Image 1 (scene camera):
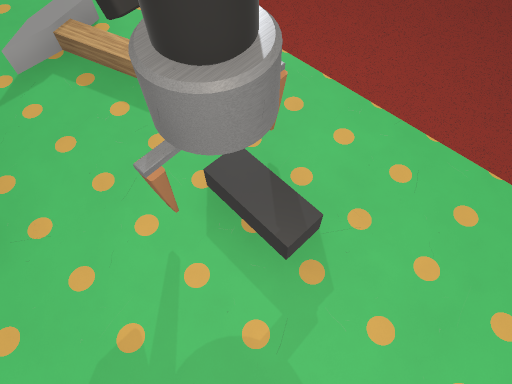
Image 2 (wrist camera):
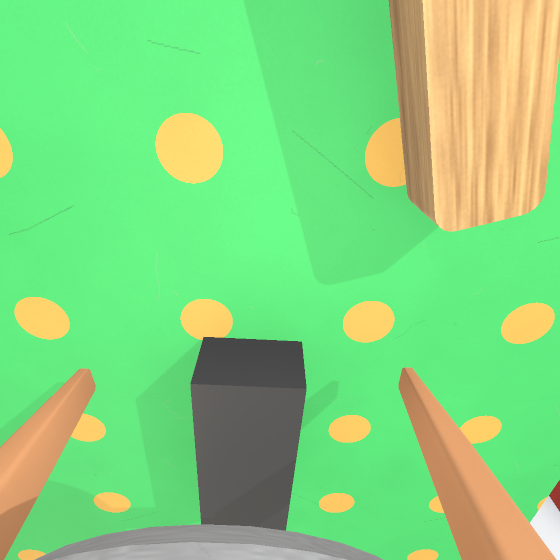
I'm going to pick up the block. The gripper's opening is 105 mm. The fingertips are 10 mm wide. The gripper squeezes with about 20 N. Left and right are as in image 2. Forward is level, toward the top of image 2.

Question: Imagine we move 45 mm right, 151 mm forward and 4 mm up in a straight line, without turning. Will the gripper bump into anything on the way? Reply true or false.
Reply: true
